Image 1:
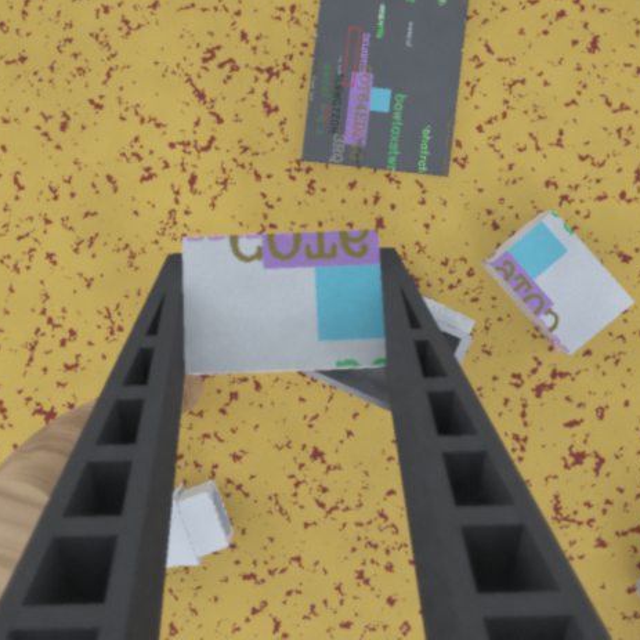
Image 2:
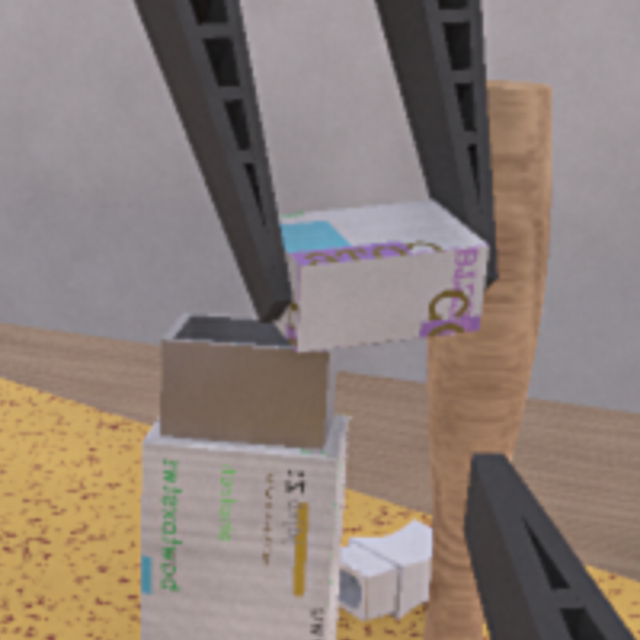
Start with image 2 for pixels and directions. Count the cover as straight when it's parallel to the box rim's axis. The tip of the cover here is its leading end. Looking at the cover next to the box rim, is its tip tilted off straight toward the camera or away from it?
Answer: Its tip is tilted off away from the camera.
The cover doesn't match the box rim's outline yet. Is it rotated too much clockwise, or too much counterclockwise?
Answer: It's rotated too much counterclockwise.
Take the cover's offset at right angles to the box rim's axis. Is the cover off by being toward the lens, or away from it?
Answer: Toward the lens, 2.6 mm.
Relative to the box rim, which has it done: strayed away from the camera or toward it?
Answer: toward
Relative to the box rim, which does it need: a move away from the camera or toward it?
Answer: away
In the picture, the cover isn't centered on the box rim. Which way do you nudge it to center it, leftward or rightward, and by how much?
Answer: Leftward, 22.1 mm
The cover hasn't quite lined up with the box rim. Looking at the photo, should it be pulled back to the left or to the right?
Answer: It should be pulled back to the left.
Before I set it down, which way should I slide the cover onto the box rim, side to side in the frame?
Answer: Left
